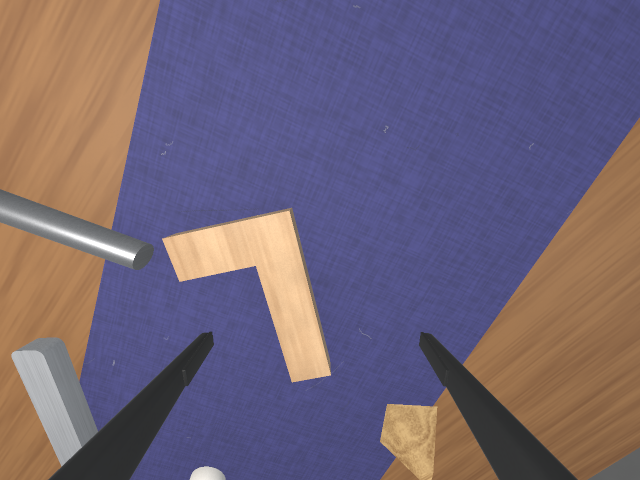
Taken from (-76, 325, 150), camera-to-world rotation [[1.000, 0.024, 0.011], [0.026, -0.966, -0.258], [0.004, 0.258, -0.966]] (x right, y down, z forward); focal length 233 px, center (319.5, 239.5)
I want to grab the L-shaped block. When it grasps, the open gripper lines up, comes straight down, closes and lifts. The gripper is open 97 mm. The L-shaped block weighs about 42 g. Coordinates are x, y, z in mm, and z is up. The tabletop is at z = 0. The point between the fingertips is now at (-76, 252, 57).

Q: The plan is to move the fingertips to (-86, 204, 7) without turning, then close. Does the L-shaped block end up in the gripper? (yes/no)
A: yes

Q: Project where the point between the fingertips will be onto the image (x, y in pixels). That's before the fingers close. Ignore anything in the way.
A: (302, 349)

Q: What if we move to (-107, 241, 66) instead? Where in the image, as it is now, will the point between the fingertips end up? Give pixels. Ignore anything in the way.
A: (245, 374)

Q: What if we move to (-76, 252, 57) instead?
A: (317, 338)
